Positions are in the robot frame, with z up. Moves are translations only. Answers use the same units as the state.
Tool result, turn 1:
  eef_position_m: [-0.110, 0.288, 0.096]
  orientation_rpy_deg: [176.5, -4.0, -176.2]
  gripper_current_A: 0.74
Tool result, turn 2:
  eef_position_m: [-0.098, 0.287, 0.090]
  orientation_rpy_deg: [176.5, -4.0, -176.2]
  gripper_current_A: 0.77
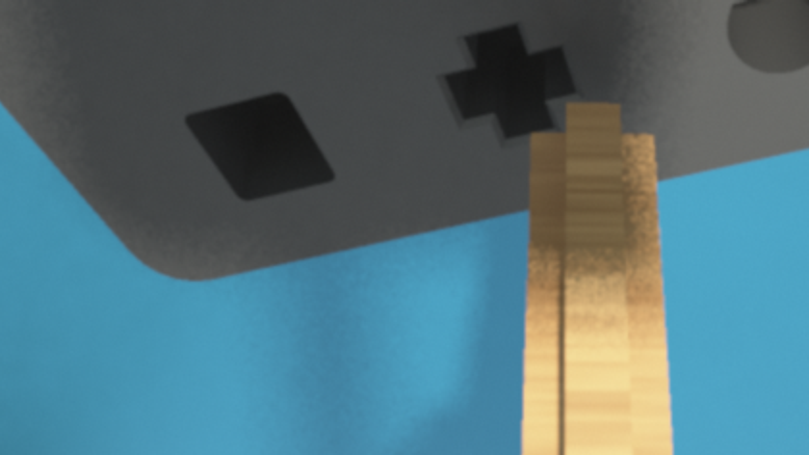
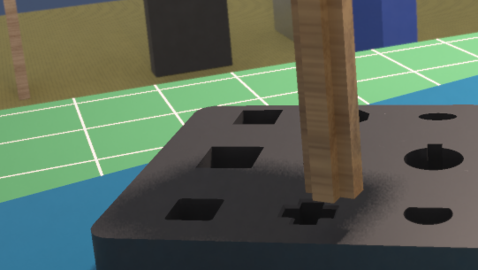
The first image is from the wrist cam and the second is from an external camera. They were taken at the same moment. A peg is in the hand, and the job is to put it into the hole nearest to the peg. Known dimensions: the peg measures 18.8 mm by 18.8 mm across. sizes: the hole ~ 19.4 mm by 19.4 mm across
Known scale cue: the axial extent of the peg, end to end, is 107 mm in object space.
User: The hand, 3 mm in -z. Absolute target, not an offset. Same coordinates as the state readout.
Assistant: [-0.098, 0.287, 0.087]
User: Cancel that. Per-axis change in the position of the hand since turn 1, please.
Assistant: [0.012, -0.001, -0.006]
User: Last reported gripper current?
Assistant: 0.77 A
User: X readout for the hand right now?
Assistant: -0.098
